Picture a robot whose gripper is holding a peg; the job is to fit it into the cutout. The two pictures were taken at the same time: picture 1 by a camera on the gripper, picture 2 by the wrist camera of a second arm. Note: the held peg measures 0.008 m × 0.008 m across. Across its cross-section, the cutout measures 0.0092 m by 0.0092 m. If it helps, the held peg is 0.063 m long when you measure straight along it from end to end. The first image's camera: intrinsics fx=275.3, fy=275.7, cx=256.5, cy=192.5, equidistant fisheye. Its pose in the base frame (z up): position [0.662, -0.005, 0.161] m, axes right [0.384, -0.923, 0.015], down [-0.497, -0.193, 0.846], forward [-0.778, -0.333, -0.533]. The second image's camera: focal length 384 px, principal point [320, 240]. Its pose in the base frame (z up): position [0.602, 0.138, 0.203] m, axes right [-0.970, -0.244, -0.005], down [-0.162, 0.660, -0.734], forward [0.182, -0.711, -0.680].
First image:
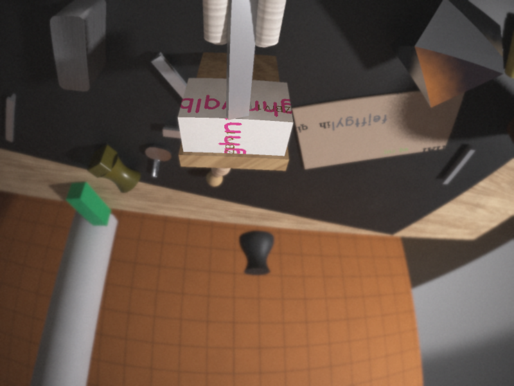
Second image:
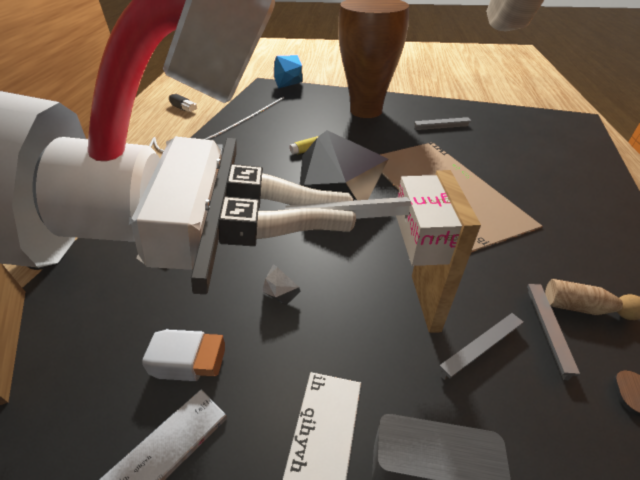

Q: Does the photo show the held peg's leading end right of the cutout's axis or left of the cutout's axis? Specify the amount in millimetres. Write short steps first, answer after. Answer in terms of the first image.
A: Leading end at [234, 111], cutout at [239, 101]
Gap along the axis ≈ 0.3 mm
Pushed straight in, it lands at [234, 111]
Its miss has a component of 4.2 px left
Scale that way ≈ 2.61 px/mm
Offset = 4.2 / 2.61 = 1.6 mm
Final answer: Left, 1.6 mm
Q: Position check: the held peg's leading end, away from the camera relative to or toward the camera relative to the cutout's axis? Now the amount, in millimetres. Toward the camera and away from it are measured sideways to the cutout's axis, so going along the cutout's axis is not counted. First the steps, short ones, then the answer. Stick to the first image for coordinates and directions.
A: The first image: leading end at [234, 111], cutout at [239, 101]
The second image: leading end at [408, 206], cutout at [406, 214]
Let g be the gap along the axis, d the offset away from the first image's camera, and s the offset to the right in the first image
s ≈ -1.6 mm
In the first image it looks -3.8 mm out along the axis: 0.78 g + 0.63 d + 0.01 s = -3.8
In the second image it looks -3.9 mm across the axis (down is positive): 0.77 d - 0.64 s = -3.9
Solving: g = 0.3 mm, d = -6.4 mm
Final answer: Toward, 6.4 mm
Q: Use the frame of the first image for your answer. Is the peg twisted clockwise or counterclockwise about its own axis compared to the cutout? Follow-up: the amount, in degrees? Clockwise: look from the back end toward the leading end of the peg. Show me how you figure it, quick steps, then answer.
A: Across its leading end, its midline runs from [224, 113] to [244, 109]
Matched to the cutout, that would run from [224, 111] to [245, 111]
So it's rolled about 23° counterclockwise
Final answer: Counterclockwise, 23°
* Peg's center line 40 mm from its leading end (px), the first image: [239, 8]
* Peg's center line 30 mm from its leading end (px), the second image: [350, 210]
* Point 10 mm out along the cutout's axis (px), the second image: [387, 214]
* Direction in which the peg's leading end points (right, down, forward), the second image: [1.00, -0.07, 0.02]
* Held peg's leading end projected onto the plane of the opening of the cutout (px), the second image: [409, 206]
